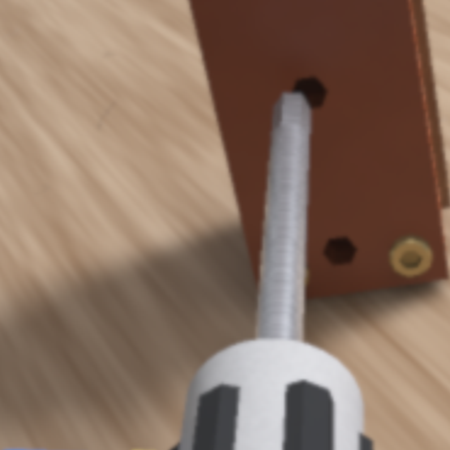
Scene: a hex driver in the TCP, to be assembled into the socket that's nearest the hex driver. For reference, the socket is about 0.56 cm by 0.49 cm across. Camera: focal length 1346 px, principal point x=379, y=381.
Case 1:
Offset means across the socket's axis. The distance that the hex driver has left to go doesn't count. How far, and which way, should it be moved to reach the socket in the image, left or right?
2 mm right
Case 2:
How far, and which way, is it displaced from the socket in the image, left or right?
2 mm left
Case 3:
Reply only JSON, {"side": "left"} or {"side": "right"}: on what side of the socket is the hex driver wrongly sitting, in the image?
{"side": "left"}
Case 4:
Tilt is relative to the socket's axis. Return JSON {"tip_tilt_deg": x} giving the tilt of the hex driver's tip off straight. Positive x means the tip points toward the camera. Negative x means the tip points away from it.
{"tip_tilt_deg": 4}
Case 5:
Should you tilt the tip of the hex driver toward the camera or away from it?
away
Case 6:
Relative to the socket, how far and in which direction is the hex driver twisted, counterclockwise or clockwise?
It's twisted 14° clockwise.
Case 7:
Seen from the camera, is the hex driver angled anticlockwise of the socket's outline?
No
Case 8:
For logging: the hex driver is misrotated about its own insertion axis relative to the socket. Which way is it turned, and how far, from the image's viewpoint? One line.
clockwise 14 degrees
